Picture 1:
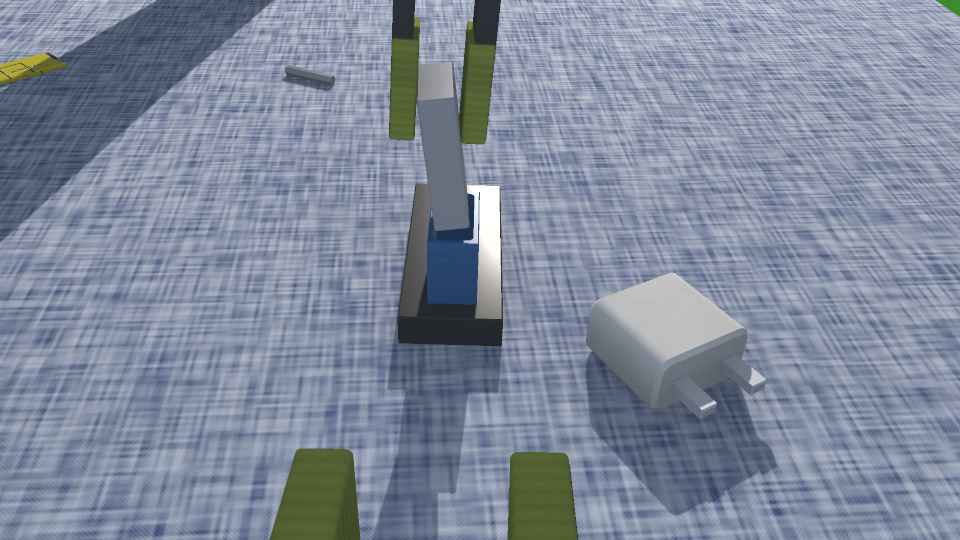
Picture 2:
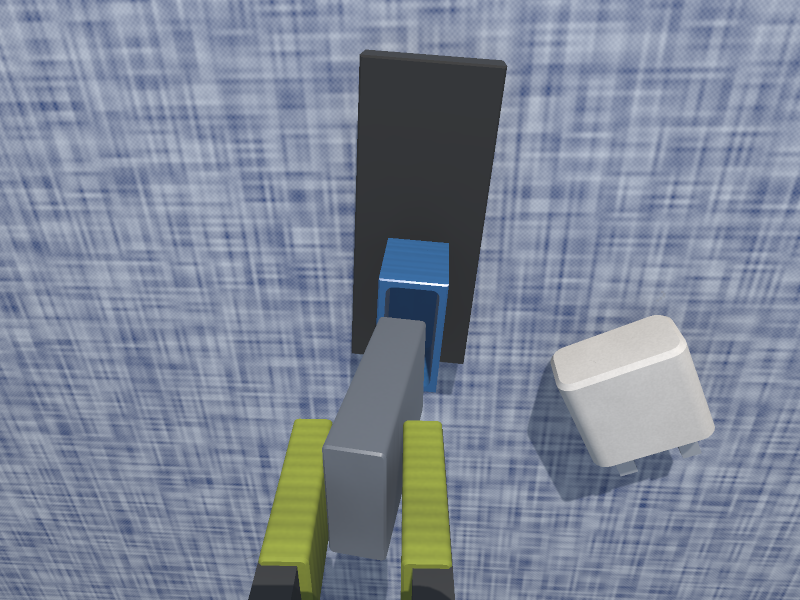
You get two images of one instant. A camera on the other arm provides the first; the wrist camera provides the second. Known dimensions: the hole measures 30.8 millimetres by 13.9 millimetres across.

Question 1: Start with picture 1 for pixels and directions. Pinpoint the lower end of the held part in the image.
(451, 207)

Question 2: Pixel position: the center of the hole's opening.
(454, 215)

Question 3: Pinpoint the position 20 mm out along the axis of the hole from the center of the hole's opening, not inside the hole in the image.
(455, 166)

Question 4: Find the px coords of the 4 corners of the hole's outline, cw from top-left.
(437, 192), (474, 193), (473, 240), (432, 239)

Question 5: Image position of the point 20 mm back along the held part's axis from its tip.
(445, 157)

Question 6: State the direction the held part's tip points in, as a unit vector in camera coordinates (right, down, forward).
[0.09, 0.80, 0.59]

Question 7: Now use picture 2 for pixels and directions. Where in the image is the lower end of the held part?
(401, 365)

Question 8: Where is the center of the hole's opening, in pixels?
(408, 339)

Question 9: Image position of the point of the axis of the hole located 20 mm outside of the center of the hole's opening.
(403, 385)

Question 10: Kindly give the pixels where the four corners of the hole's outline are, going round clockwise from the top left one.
(385, 286), (440, 291), (429, 387), (380, 382)

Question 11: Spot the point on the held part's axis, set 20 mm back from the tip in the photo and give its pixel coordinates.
(385, 414)

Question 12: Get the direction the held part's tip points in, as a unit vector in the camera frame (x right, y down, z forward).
[0.19, -0.47, 0.86]

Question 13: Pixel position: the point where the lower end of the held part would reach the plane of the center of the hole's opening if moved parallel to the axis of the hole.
(403, 352)

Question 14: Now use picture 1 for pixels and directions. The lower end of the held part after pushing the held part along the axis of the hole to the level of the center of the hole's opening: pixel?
(451, 222)

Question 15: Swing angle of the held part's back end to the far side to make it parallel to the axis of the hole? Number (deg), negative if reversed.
-1

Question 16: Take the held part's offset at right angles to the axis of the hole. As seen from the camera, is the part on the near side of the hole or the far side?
near

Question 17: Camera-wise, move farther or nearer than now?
Farther

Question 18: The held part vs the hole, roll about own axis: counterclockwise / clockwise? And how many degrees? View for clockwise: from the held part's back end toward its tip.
3° counterclockwise

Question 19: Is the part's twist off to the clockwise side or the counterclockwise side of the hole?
counterclockwise

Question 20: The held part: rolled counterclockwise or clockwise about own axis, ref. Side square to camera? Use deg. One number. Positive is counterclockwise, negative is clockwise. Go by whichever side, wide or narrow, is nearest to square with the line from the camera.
-3

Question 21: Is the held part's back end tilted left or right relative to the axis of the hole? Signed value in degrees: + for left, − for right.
7

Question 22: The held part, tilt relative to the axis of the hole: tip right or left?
right
